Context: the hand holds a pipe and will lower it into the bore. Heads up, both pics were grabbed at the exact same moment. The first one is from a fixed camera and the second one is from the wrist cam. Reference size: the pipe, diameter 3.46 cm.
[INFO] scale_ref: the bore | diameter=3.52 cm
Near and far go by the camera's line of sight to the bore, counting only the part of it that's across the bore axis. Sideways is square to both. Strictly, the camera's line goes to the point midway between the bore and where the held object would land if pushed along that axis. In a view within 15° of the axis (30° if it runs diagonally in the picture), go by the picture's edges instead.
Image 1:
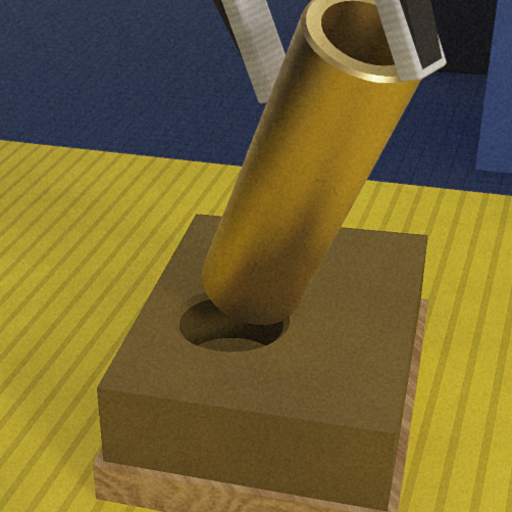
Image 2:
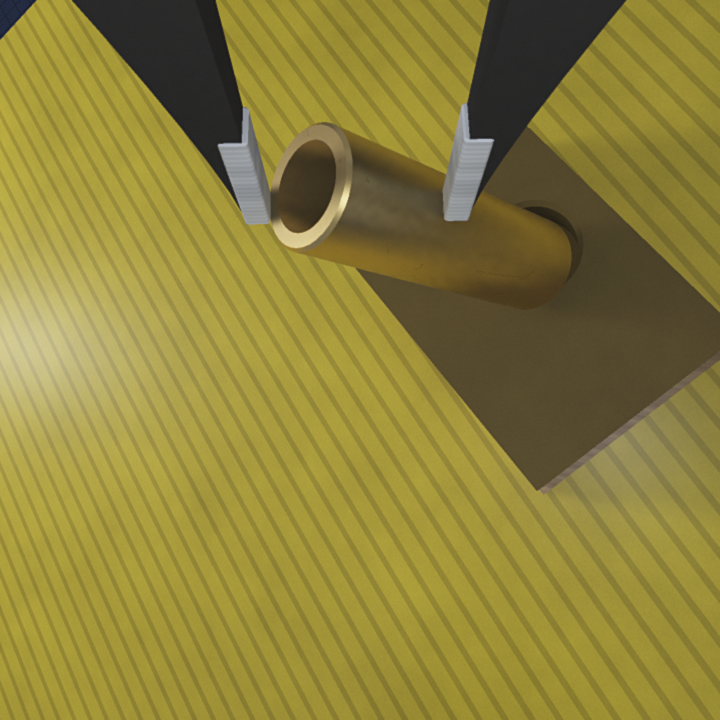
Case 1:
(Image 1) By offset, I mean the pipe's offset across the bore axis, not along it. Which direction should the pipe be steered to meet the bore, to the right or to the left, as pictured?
It should be steered to the left.
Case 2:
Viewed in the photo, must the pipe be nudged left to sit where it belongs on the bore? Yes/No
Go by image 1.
Yes
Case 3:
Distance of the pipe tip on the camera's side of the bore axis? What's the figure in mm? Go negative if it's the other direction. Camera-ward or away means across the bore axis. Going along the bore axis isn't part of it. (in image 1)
-6
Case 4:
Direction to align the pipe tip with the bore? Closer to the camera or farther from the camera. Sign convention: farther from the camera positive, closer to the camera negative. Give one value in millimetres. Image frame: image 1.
-6
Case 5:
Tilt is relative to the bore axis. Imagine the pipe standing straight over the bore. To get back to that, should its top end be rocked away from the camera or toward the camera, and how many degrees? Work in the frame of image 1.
Away from the camera, 21 degrees.
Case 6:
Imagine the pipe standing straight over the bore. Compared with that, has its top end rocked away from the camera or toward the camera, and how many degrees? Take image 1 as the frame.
Toward the camera, 21 degrees.
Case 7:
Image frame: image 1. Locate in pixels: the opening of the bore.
[231, 318]
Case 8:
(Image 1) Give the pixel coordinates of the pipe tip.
[251, 282]
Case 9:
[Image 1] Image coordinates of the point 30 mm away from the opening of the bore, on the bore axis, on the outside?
[230, 240]
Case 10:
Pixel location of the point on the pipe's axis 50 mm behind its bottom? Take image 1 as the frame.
[298, 182]
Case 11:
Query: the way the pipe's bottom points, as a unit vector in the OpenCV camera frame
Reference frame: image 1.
[-0.16, 0.58, 0.80]
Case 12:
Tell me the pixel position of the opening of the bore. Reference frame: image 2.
[530, 248]
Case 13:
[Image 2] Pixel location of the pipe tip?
[529, 264]
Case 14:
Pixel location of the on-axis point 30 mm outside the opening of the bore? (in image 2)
[520, 225]
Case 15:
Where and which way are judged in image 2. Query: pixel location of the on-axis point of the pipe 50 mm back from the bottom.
[443, 234]
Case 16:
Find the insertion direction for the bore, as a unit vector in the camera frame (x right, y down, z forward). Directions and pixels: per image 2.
[0.36, 0.11, 0.93]
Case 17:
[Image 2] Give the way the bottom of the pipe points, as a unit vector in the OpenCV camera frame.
[0.73, 0.09, 0.68]
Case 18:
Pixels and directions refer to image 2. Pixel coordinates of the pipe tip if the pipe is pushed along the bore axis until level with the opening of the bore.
[532, 270]
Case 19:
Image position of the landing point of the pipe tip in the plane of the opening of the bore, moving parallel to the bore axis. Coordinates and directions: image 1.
[251, 309]
